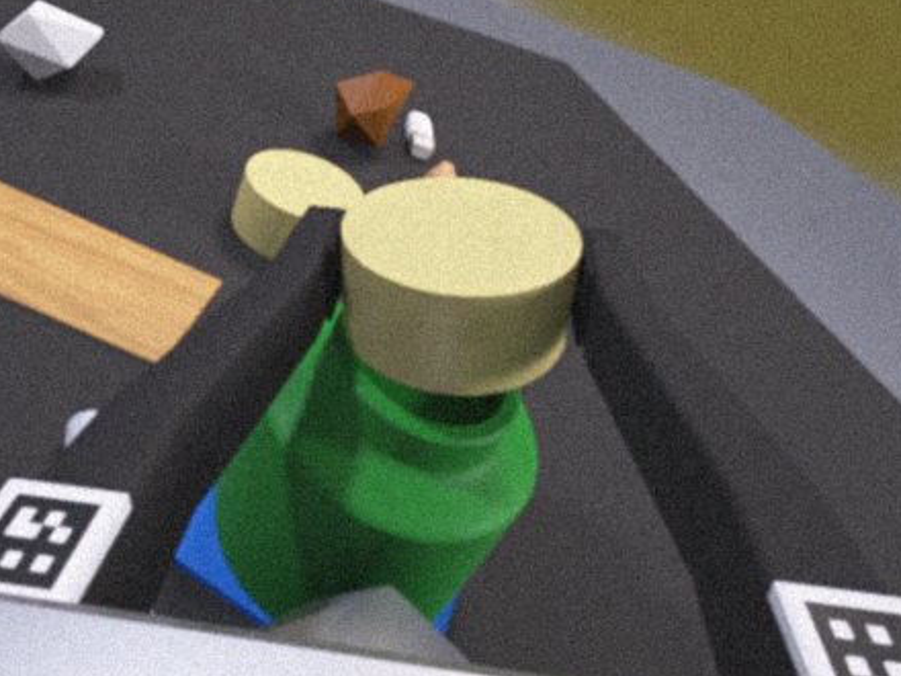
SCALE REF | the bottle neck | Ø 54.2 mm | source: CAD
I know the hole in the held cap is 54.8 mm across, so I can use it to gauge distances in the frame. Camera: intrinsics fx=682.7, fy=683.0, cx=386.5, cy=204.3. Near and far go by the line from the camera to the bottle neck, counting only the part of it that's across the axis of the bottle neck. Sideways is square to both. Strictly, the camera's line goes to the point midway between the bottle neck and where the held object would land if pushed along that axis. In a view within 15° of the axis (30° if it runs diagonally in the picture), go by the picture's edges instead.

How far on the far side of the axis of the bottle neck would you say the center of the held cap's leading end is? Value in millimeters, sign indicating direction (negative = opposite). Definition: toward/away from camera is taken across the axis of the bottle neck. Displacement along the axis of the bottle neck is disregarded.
4.0
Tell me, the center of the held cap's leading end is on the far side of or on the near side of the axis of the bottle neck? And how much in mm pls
Far side, 4.0 mm
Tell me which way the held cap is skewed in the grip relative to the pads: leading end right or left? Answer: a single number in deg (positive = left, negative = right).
0
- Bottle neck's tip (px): (430, 357)
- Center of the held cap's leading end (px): (452, 318)
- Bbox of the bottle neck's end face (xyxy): [338, 290, 518, 439]
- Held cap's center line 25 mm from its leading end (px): (459, 235)
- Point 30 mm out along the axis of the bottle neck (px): (478, 272)
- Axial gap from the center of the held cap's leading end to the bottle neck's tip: 11.7 mm
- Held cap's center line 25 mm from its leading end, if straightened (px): (494, 245)
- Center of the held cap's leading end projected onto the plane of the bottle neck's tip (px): (435, 349)
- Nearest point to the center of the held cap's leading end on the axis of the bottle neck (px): (448, 325)
